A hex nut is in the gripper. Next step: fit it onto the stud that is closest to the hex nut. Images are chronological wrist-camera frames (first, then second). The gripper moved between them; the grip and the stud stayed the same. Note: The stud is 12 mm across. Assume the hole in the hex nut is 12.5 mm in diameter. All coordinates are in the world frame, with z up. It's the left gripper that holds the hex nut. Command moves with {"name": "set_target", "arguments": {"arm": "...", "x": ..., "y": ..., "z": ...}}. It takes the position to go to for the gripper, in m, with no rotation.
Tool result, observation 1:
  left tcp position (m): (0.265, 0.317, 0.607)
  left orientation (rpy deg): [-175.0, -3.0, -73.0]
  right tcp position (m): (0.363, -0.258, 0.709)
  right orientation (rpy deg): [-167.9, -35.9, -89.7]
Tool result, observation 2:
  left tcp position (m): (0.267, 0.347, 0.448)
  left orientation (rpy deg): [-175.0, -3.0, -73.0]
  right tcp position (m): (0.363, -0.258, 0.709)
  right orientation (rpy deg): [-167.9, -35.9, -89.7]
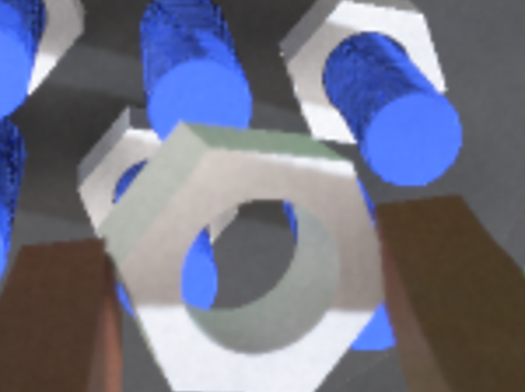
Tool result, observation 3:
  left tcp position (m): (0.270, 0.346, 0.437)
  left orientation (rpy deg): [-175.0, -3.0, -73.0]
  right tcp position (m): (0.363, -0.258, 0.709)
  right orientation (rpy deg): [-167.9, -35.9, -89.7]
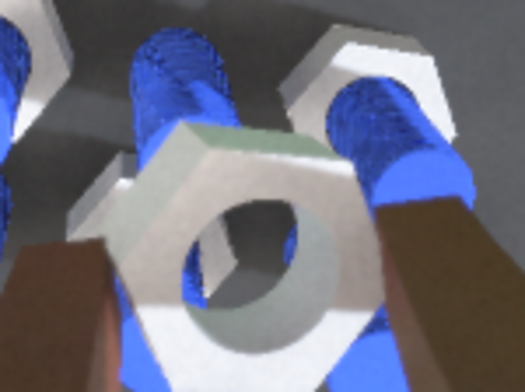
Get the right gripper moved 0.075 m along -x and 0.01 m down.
{"name": "set_target", "arguments": {"arm": "right", "x": 0.288, "y": -0.258, "z": 0.699}}
